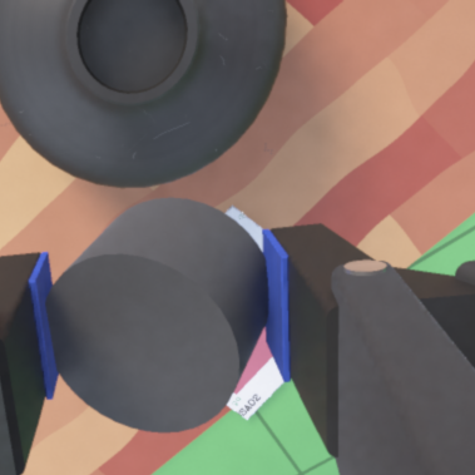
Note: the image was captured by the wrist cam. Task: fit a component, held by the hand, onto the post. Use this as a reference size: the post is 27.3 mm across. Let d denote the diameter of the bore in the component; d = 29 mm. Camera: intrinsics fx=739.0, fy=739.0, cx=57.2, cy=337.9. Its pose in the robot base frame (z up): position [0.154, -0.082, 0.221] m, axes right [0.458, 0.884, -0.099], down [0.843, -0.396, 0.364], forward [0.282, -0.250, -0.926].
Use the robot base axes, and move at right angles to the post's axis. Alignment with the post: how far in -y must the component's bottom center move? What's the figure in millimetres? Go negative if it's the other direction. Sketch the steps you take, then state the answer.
Move right ≈ -10.2 mm, along [0.46, 0.89, 0.00]
Move down in the image ≈ -40.8 mm, along [0.89, -0.46, 0.00]
y: -10.2 × 0.89 + -40.8 × -0.46 = 9.7 mm
Answer: -9.7

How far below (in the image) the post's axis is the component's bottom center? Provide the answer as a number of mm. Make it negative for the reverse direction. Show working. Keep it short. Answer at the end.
Bottom at (180, 283), post at (131, 35)
Gap along the axis ≈ 36.6 mm
Pushed straight on, it lands at (171, 234)
Its miss has a component of 198.5 px down in the image
Scale that way ≈ 4.87 px/mm
Offset = 198.5 / 4.87 = 40.8 mm
Answer: +40.8

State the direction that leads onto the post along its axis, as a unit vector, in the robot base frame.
[0.00, 0.00, -1.00]

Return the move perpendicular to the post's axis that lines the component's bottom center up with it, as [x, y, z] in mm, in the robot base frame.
[-40.9, 9.7, 0.0]

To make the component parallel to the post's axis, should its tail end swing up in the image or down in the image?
up

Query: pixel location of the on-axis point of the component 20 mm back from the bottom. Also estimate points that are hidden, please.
(139, 343)

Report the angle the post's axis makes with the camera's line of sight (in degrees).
1°

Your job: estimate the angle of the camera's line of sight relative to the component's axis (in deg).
34°

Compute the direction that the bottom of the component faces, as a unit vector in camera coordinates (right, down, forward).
[0.44, -0.52, 0.73]

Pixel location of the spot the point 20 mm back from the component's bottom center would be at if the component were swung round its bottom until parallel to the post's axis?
(188, 323)
